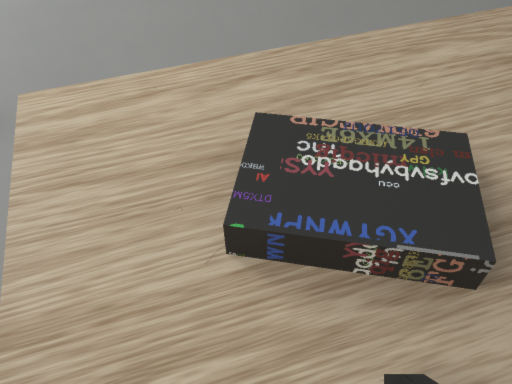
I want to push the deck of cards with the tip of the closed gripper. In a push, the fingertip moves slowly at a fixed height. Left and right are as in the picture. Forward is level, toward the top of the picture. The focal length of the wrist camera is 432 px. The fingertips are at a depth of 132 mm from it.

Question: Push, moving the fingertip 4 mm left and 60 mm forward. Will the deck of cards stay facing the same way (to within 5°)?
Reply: Yes

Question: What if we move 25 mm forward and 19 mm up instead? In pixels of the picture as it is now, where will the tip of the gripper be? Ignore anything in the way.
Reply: [398, 276]

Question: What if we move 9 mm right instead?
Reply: [432, 381]

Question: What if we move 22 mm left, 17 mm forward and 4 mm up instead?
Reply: [325, 323]
